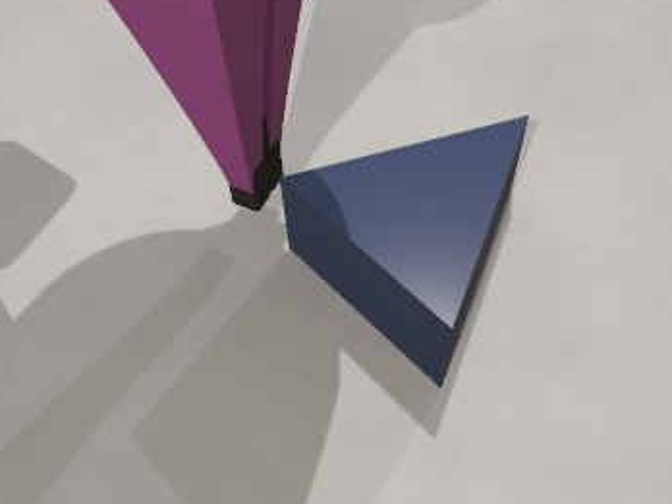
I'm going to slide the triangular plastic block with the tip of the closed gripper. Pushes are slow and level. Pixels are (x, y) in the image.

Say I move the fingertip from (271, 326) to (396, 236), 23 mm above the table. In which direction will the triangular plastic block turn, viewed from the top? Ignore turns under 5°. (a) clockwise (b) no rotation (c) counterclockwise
b
